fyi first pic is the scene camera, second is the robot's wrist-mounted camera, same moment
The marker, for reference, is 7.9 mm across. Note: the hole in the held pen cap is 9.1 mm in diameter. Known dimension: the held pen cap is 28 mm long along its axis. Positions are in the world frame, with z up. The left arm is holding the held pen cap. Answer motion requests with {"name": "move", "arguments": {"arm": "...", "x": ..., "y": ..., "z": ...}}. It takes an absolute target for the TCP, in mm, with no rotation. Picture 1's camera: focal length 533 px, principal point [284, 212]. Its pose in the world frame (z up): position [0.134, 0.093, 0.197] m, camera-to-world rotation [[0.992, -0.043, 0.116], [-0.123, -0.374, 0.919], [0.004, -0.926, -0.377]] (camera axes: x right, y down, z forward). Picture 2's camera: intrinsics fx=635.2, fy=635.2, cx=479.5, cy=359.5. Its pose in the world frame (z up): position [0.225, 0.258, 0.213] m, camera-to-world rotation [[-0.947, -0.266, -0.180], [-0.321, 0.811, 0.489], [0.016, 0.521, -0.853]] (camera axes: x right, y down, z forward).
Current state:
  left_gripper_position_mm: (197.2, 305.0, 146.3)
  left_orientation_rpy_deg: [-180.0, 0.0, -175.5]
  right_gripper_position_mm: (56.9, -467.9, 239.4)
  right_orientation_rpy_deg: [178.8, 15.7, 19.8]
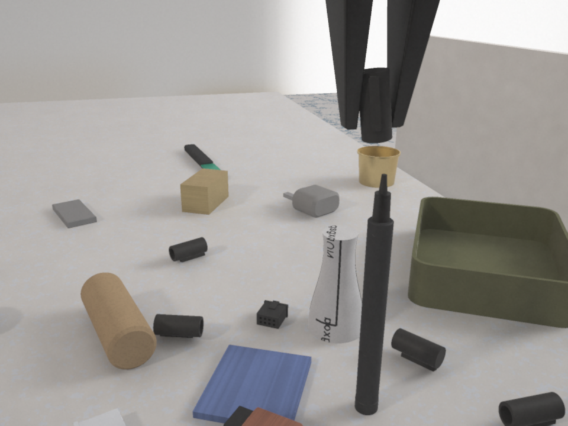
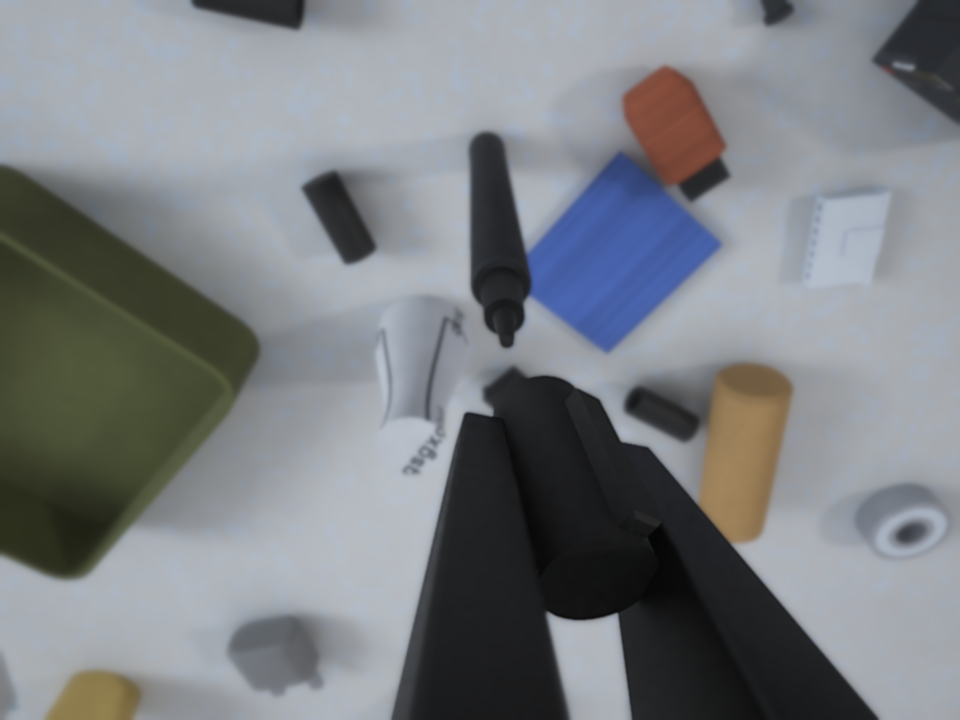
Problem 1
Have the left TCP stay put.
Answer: {"name": "move", "arguments": {"arm": "left", "x": 197.2, "y": 305.0, "z": 146.3}}
